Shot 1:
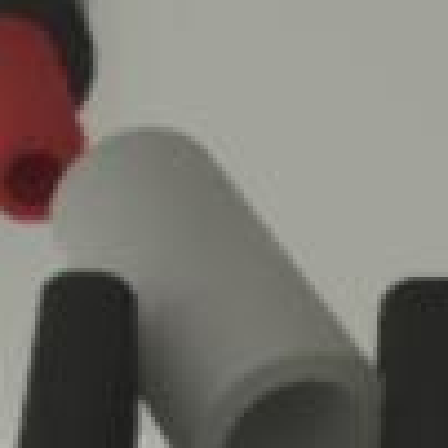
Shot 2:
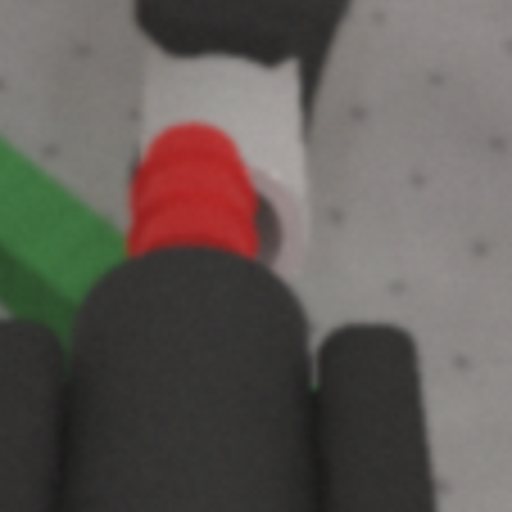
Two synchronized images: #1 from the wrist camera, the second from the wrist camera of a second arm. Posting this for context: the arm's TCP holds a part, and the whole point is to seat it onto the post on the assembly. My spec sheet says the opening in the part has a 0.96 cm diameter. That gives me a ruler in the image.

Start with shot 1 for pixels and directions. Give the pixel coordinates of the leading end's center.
x=137, y=209
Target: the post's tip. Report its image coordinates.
x=34, y=179
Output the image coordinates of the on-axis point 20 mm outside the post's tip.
x=72, y=305
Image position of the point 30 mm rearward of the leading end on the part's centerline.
x=273, y=414
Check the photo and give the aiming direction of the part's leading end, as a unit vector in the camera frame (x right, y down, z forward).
[-0.28, -0.50, 0.82]
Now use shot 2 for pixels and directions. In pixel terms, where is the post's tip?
x=192, y=163
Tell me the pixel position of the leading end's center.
x=220, y=236
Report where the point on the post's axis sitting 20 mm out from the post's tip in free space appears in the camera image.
x=194, y=35
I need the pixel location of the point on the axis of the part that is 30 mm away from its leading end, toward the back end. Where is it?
x=222, y=86
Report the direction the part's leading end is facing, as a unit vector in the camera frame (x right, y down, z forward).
[-0.04, 0.51, -0.86]
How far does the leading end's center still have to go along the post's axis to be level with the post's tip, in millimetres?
1 mm
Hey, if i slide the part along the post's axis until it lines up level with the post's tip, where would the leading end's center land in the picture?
x=220, y=246
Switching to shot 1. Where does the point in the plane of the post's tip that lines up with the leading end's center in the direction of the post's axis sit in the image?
x=134, y=201
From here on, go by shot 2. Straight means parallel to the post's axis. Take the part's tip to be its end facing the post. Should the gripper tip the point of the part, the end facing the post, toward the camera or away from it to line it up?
Away from it
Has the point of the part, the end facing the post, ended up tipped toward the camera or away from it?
Toward the camera
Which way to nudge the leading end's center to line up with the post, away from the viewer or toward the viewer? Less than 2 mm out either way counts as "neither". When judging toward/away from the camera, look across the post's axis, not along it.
toward
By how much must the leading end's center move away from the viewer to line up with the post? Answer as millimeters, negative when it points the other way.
-8
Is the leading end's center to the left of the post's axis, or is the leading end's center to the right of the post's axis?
right
